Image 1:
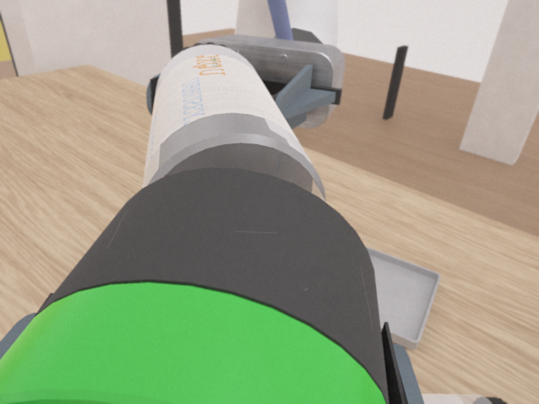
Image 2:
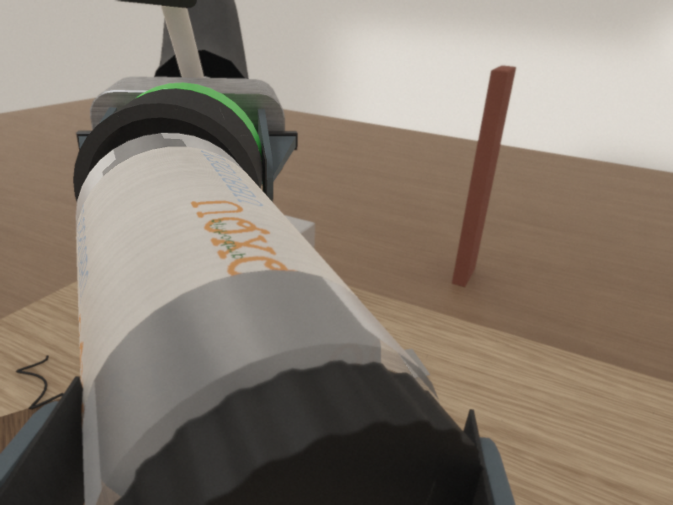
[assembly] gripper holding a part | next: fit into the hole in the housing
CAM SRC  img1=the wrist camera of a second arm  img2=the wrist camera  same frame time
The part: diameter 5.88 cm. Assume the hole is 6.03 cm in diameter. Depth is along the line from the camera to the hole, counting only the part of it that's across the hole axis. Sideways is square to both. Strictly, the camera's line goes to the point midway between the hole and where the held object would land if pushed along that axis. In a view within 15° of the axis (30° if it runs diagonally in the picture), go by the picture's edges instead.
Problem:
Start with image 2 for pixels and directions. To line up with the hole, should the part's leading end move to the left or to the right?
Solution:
left
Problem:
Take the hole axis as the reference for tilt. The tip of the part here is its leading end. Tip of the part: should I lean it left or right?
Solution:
Right.
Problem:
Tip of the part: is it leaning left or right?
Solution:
Left.
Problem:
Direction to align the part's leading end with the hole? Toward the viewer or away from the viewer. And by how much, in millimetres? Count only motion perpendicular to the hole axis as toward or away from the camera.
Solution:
3.9 mm away
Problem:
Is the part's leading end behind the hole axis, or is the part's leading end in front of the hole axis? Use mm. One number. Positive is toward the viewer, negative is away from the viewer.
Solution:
+3.9
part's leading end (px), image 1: x=237, y=223
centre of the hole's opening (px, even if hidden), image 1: x=237, y=286
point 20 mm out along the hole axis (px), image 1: x=251, y=239
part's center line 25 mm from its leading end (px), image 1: x=228, y=184
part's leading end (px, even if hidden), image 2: x=170, y=215
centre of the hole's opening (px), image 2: x=169, y=195
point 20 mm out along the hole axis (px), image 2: x=158, y=214
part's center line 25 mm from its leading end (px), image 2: x=184, y=246
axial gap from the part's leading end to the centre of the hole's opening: 24.6 mm
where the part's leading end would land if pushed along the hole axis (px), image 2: x=182, y=192
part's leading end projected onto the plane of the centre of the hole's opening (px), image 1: x=218, y=279
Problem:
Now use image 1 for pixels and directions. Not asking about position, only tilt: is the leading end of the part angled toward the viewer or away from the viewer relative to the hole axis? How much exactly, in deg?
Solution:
6° toward
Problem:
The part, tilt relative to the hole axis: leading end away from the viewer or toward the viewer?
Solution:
toward
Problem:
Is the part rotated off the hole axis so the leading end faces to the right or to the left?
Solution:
right
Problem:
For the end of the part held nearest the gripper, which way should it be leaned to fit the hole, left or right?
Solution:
right
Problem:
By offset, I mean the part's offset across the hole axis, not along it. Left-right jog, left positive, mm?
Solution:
-5.4 mm
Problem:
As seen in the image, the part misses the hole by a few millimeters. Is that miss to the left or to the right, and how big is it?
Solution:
To the left, 5.4 mm
